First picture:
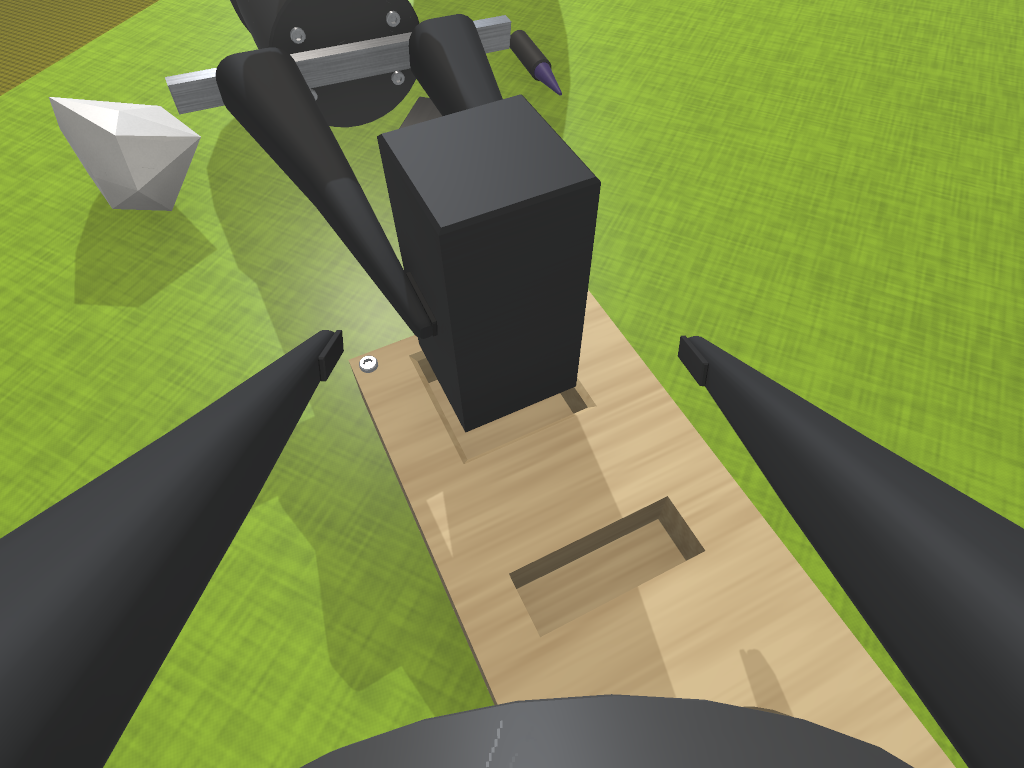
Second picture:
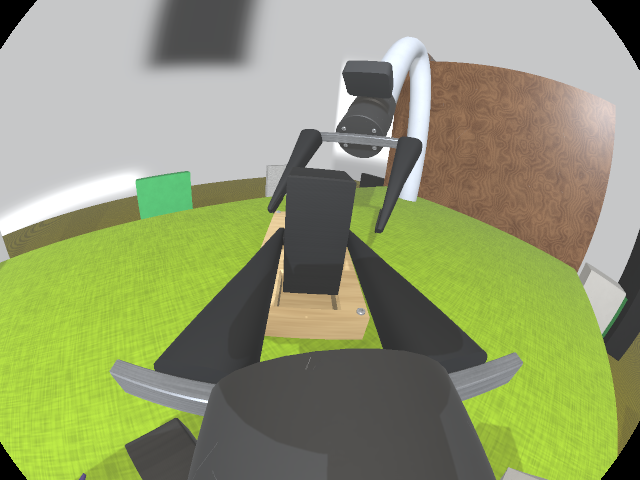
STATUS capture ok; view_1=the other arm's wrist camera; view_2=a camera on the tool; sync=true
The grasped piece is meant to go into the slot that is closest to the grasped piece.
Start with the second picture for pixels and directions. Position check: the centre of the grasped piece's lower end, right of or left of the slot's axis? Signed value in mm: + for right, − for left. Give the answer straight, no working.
+1

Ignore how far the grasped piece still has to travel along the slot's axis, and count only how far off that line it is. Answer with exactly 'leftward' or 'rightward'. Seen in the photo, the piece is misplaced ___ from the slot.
rightward

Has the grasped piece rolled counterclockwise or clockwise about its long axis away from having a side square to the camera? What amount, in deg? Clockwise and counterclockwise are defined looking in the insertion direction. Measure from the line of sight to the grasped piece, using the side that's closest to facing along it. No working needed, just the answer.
4° counterclockwise

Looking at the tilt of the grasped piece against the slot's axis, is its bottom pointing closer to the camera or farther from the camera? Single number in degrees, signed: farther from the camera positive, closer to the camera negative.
0

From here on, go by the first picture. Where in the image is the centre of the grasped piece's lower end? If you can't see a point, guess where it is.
(495, 366)

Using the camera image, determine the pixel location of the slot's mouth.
(500, 380)

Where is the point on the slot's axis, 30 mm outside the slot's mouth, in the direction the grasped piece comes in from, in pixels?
(496, 320)

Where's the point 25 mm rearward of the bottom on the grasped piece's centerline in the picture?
(493, 314)

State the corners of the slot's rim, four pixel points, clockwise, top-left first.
(416, 357), (528, 314), (588, 404), (467, 456)

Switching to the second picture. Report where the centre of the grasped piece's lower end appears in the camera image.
(310, 279)

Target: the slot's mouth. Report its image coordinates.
(307, 288)

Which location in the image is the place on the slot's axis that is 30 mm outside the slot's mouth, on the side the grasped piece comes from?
(310, 253)

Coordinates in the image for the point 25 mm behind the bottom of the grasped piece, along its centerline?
(313, 249)

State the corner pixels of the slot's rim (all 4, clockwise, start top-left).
(282, 270), (332, 274), (338, 307), (276, 304)

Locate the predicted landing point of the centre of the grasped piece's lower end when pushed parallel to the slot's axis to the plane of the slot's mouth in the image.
(309, 288)

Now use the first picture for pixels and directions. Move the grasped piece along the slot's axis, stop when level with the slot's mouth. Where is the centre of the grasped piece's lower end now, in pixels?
(496, 382)
